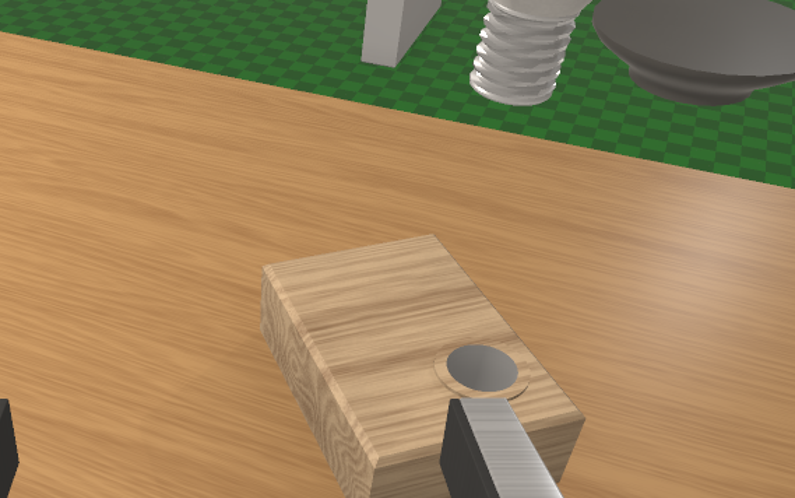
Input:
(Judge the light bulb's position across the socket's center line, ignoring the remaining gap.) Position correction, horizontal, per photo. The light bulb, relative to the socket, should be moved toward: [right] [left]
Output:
Right
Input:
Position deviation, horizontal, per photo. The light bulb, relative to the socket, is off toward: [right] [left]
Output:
Left
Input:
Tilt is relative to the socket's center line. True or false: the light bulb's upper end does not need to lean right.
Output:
true
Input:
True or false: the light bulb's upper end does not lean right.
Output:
false
